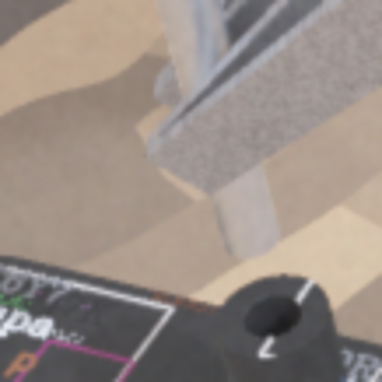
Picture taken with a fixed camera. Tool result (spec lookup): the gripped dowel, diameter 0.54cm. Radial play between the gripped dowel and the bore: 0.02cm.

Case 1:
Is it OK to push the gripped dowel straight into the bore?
Yes. It's lined up and straight, so guide it straight in.

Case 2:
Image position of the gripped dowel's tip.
x=252, y=239

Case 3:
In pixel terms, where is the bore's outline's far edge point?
x=267, y=296

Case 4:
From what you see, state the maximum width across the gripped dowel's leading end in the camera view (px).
57 px

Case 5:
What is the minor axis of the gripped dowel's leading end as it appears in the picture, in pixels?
37 px

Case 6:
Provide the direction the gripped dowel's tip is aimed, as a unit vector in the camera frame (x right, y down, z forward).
[0.06, 0.78, 0.62]

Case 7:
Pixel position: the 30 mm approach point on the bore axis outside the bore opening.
x=210, y=87

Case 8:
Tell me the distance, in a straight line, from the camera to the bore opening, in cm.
22.7 cm

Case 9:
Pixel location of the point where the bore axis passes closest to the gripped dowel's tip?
x=251, y=239

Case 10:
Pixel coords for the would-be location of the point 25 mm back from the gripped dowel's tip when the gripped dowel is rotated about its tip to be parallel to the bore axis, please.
x=198, y=40

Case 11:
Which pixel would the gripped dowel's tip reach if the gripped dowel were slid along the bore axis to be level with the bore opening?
x=273, y=315
